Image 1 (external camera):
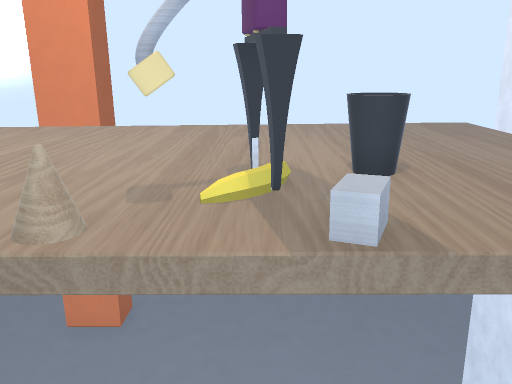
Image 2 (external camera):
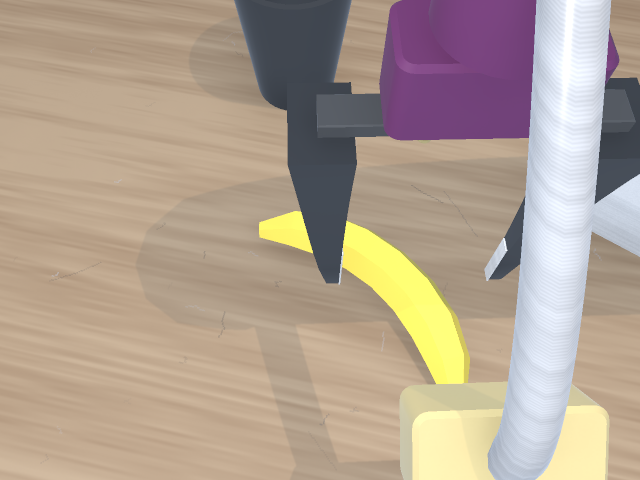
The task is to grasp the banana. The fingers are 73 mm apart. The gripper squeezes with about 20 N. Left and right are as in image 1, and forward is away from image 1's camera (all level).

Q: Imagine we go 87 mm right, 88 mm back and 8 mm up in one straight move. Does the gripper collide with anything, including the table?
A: Yes
